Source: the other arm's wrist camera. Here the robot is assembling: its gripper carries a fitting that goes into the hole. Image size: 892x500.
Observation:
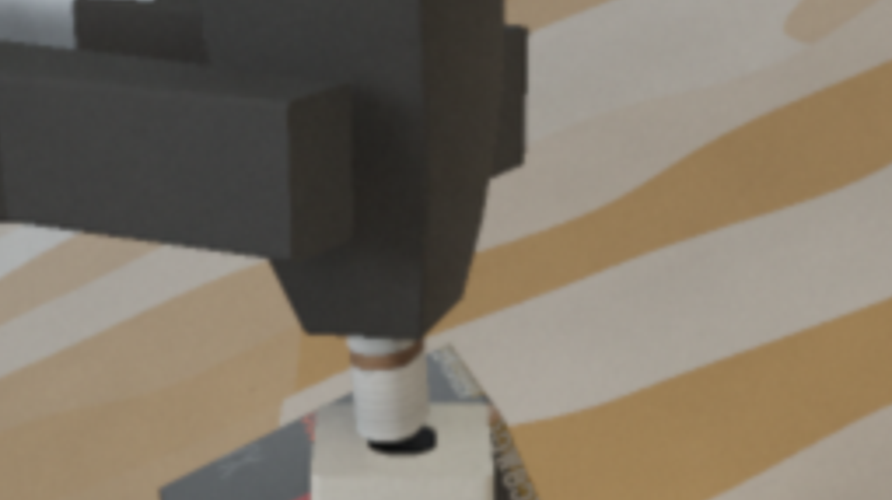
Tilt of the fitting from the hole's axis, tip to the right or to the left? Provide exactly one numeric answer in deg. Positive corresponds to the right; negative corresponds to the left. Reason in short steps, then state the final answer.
Tip at [393, 423]
20 mm back along its center line: [368, 129]
If it were straight, that would be at [393, 126]
The difference has a component of 24.7 px to the left
At about 15.73 px/mm, that's 24.7 / 15.73 = 1.6 mm
Its rear end leans asin(1.6 / 20) = 5° that way, so its tip points to the right
Answer: 5
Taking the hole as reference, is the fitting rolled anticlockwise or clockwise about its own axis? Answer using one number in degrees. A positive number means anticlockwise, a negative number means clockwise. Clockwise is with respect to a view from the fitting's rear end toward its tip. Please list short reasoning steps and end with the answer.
Across its tip, its midline runs from [364, 421] to [422, 426]
Matched to the hole, that would run from [362, 426] to [425, 421]
So it's rolled about 22° clockwise
Answer: -22
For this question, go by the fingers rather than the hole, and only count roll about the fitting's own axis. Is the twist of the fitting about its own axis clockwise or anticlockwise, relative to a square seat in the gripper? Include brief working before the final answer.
Across its tip, its midline runs from [364, 421] to [422, 426]
Square in the fingers, that would run from [367, 419] to [420, 428]
So it's rolled about 10° anticlockwise
Answer: anticlockwise
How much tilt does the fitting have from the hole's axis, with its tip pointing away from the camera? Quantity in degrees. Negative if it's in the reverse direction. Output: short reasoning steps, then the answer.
Tip at [393, 423]
20 mm back along its center line: [368, 129]
If it were straight, that would be at [393, 126]
The difference has a component of 2.1 px nearer to the camera
At about 3.5 px/mm, that's 2.1 / 3.5 = 0.6 mm
Its rear end leans asin(0.6 / 20) = 2° that way, so its tip points further from the camera
Answer: 2
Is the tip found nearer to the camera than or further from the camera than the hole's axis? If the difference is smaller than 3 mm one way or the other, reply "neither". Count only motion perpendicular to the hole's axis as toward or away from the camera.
neither
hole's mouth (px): [402, 438]
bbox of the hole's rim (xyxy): [368, 422, 436, 455]
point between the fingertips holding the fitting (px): [418, 136]
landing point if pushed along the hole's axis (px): [393, 437]
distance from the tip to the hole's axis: 0.6 mm
